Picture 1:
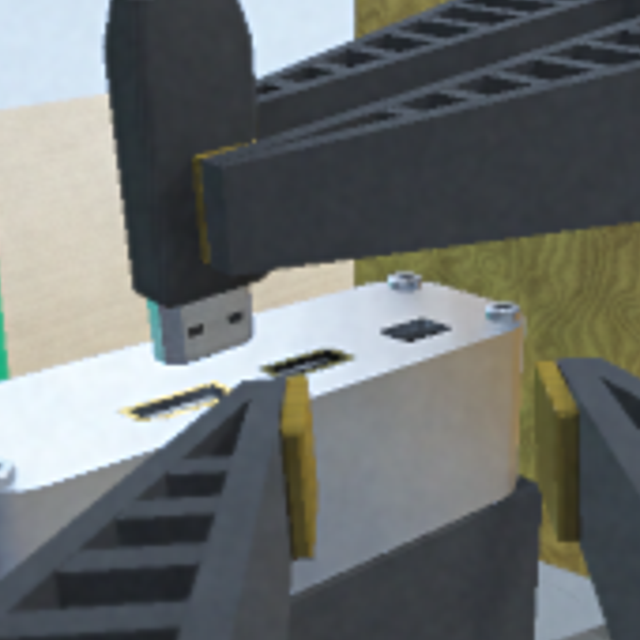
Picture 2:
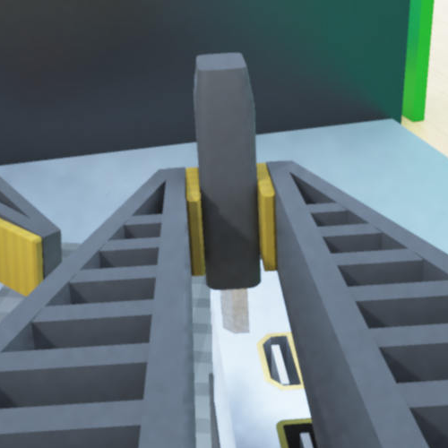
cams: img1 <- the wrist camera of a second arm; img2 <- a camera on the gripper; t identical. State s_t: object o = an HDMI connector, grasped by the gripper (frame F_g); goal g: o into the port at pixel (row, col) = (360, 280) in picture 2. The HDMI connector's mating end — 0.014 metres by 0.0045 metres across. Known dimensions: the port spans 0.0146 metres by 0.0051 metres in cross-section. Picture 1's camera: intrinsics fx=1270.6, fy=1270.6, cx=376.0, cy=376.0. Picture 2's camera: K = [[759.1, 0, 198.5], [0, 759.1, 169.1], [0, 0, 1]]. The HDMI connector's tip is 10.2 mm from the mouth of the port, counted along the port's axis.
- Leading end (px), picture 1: [209, 349]
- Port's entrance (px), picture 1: [181, 402]
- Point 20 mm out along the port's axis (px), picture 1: [174, 262]
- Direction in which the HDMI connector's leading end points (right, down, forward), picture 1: [0.04, 0.91, 0.42]
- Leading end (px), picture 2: [234, 314]
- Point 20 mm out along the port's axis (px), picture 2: [280, 265]
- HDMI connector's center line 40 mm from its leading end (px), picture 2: [222, 95]
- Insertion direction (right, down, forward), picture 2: [0.04, 0.92, 0.39]
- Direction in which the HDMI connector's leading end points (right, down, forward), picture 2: [0.06, 0.95, 0.32]
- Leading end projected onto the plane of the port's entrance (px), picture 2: [235, 360]
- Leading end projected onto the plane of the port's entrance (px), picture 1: [212, 421]
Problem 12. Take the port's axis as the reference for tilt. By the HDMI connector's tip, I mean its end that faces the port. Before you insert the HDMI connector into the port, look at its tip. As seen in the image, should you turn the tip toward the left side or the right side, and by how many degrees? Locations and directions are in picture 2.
The left side, 2 degrees
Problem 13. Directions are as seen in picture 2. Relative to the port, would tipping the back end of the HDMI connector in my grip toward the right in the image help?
Yes
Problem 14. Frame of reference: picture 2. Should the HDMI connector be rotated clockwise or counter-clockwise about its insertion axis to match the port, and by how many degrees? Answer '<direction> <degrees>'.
counter-clockwise 3
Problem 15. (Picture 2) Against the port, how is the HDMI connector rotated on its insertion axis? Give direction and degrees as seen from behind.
Clockwise 3°
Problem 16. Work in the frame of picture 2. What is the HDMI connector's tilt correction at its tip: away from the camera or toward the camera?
The tip needs 4° away from the camera.
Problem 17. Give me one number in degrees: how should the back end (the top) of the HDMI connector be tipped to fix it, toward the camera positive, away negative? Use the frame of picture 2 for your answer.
+4°
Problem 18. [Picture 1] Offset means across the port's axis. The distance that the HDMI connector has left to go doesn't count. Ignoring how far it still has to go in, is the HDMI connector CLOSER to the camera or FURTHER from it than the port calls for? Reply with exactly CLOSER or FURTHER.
CLOSER
